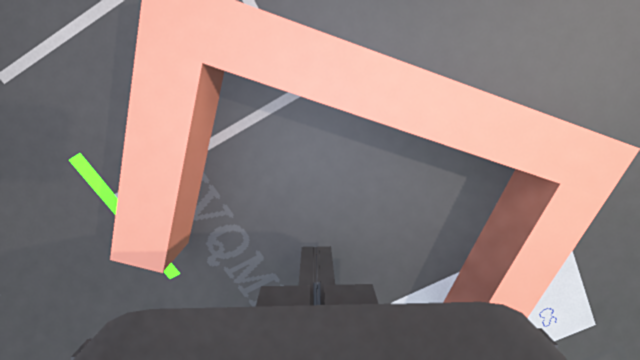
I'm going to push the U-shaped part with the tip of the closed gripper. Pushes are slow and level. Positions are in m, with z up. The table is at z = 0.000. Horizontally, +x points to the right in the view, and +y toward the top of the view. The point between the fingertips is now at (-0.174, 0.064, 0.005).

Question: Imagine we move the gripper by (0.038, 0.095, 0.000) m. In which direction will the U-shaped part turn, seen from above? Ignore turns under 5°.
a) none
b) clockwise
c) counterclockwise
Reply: a
